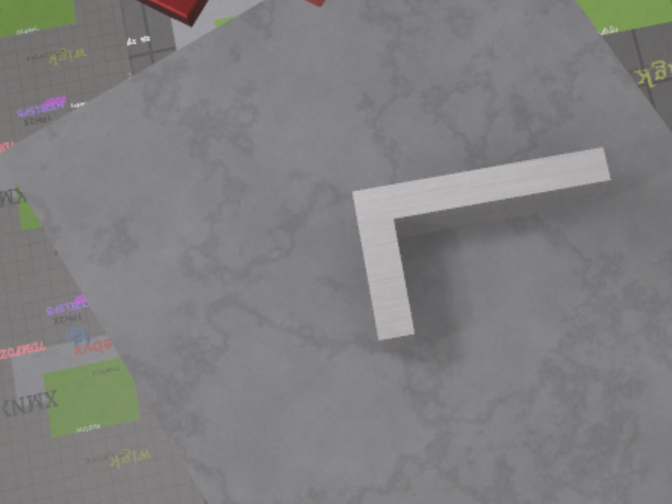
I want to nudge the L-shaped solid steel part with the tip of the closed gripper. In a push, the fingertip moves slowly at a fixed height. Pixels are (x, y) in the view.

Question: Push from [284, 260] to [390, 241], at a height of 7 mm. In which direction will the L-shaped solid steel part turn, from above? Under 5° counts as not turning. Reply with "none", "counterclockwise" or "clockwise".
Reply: none

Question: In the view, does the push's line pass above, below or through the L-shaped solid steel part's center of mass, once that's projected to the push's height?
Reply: Through it

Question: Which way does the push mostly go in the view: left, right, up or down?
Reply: right
